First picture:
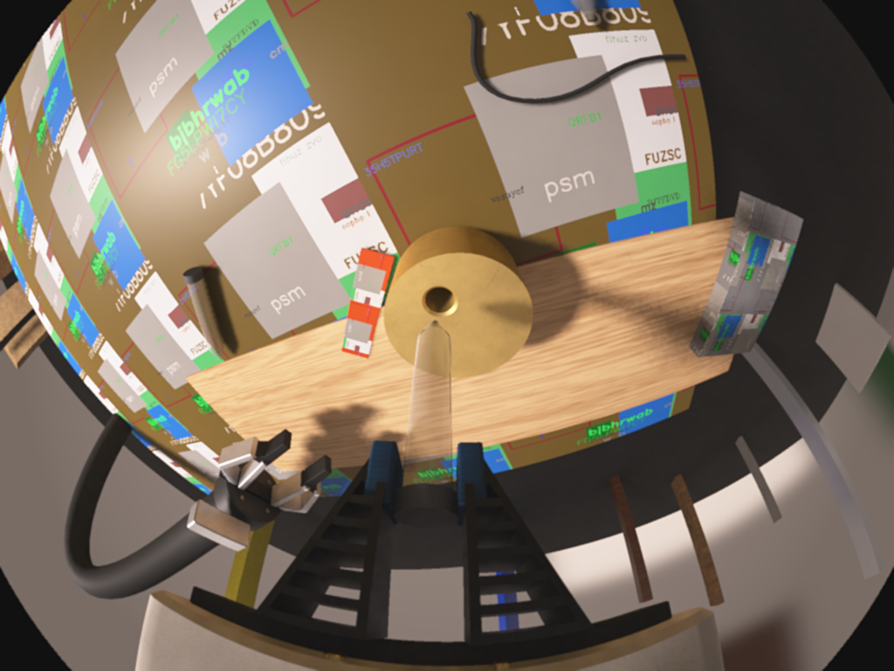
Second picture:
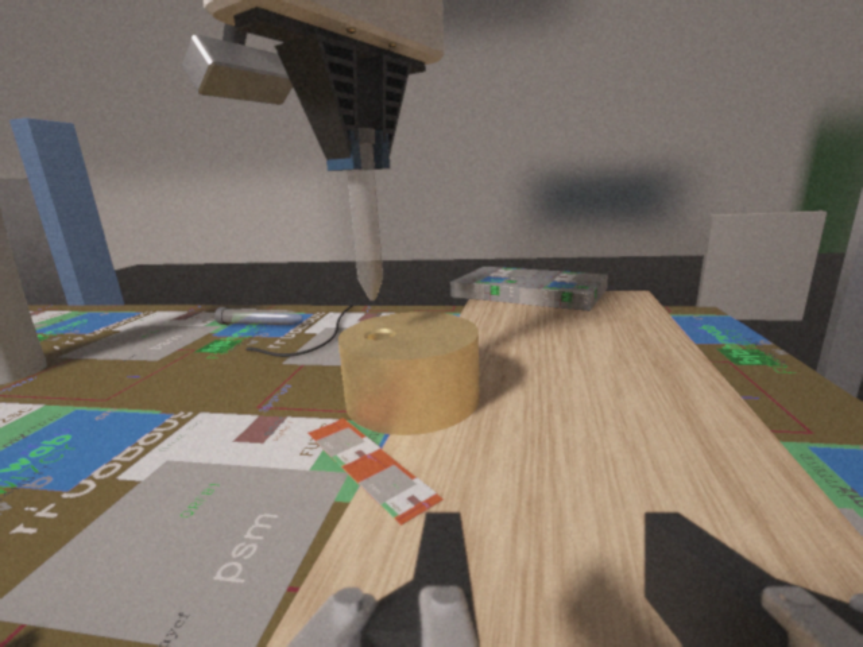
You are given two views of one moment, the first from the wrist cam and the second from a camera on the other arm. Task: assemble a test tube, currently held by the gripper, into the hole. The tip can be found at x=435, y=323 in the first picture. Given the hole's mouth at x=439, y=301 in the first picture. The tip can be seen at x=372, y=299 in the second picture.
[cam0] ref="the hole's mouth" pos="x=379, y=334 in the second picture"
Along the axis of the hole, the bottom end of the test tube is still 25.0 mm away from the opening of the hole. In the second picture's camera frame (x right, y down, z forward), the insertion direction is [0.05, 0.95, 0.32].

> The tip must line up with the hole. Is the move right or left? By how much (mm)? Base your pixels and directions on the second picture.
right, 3 mm

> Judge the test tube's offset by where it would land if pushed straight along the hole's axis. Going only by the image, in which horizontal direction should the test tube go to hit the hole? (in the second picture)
Rightward

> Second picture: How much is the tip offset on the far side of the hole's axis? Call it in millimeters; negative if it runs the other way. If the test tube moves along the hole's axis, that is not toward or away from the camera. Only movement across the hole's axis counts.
-1

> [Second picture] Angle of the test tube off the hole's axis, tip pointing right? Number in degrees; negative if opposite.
0
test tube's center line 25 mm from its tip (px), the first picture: x=433, y=354
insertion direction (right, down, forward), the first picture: [0.00, -0.60, 0.80]
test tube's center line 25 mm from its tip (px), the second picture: x=369, y=261
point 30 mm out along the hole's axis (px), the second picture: x=375, y=291
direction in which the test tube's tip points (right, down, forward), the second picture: [0.05, 0.95, 0.32]
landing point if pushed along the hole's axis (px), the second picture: x=375, y=335
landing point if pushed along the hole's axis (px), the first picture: x=436, y=299

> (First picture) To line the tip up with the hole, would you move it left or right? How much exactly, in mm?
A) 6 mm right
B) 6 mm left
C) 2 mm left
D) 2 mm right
D

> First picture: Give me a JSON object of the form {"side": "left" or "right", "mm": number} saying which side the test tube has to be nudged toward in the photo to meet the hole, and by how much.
{"side": "right", "mm": 2}
